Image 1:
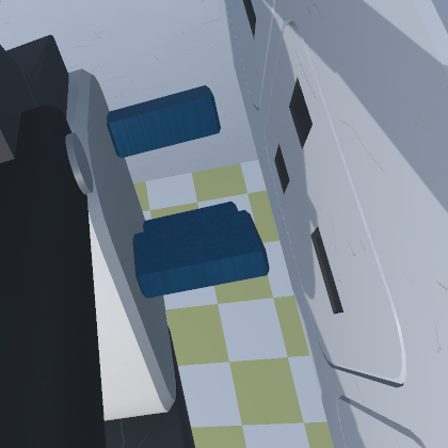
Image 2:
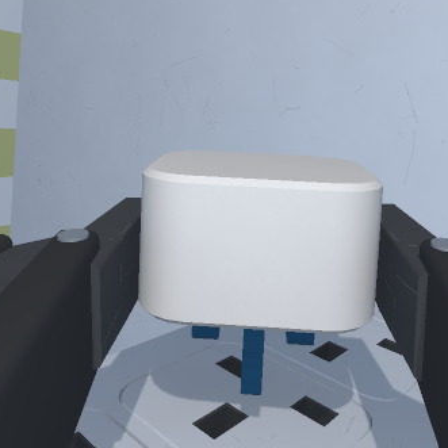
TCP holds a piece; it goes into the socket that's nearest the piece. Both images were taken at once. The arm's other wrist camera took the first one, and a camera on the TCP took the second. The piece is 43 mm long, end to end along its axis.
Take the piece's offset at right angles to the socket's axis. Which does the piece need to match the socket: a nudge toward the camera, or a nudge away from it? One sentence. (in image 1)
It needs a nudge toward the camera.
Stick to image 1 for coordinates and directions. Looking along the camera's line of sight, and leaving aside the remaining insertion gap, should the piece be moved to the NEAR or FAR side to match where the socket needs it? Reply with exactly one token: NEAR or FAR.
NEAR
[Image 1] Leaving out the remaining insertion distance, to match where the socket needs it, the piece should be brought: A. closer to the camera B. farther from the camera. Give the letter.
A
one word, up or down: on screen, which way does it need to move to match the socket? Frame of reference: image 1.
down
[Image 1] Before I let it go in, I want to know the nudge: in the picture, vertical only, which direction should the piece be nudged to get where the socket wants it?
Down
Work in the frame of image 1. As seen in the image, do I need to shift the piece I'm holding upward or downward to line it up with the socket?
downward
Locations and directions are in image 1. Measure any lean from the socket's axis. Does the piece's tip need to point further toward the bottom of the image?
Yes
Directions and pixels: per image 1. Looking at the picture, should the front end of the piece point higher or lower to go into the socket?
lower
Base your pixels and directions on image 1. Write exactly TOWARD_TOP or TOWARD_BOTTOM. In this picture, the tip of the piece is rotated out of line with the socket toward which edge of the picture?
TOWARD_TOP
